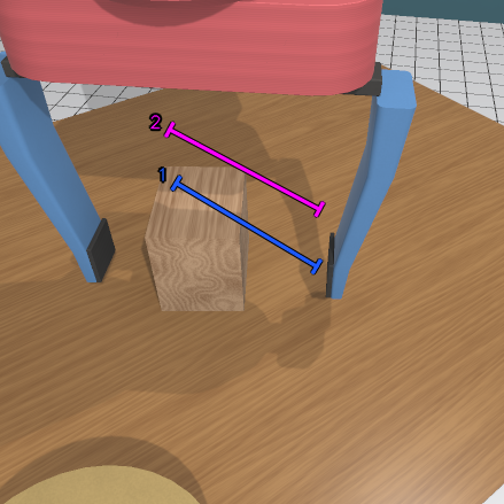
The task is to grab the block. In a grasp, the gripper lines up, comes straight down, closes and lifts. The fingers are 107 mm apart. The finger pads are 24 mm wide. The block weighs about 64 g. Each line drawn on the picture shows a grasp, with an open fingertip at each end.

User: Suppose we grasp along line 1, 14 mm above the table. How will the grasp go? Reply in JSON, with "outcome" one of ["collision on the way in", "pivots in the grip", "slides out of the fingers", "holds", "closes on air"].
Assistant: {"outcome": "slides out of the fingers"}
